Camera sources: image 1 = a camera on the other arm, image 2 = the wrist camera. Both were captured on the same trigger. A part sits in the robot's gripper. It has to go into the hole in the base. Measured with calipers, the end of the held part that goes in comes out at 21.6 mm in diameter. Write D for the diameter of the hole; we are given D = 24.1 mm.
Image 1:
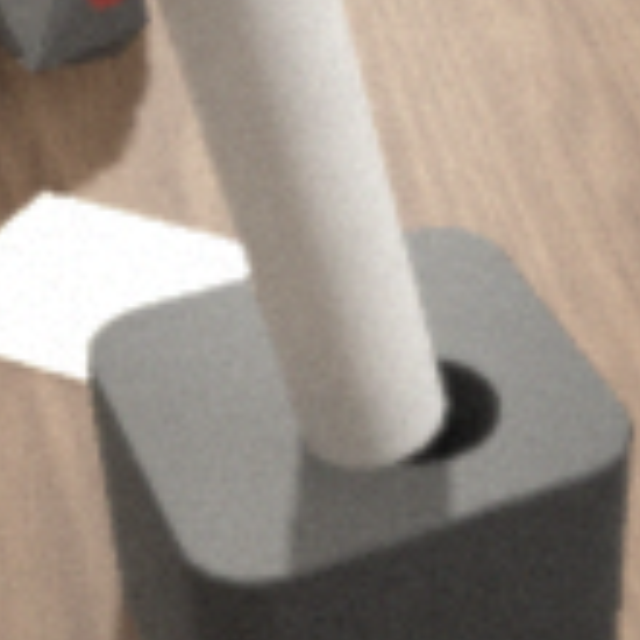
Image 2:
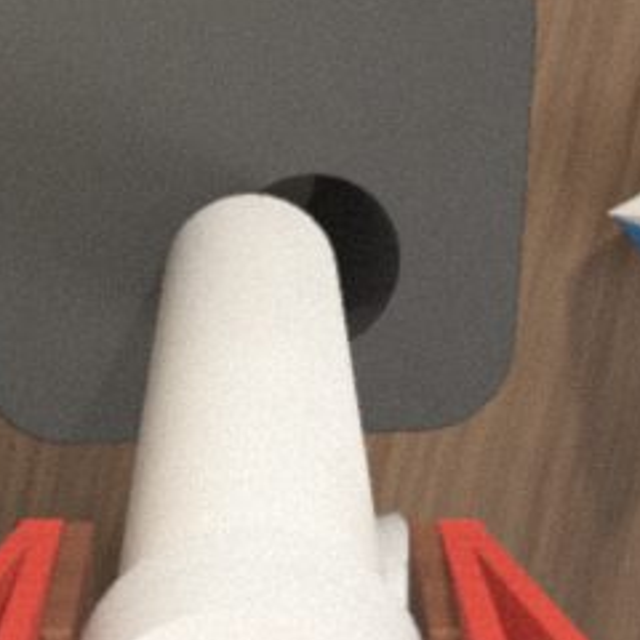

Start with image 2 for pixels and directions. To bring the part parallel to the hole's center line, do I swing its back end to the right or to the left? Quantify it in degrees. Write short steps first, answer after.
Tip at (250, 275)
50 mm back along its center line: (250, 425)
If it were straight, that would be at (341, 422)
The difference has a component of 89.3 px to the left
At about 9.82 px/mm, that's 89.3 / 9.82 = 9.1 mm
Its back end leans asin(9.1 / 50) = 10° that way, so its tip points to the right
Answer: Right, 10°
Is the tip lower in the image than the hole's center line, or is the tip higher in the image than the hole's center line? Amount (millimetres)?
Lower, 0.4 mm
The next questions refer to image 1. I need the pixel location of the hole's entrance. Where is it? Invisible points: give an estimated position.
(421, 409)
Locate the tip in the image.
(373, 417)
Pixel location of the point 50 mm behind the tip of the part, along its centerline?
(298, 164)
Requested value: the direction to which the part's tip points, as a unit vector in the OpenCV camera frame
[0.08, 0.72, 0.69]
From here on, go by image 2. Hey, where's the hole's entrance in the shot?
(309, 264)
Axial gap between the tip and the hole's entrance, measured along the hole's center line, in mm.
1.9 mm
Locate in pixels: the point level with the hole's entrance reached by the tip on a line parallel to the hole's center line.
(247, 270)
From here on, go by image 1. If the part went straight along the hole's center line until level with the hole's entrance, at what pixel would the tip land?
(374, 427)
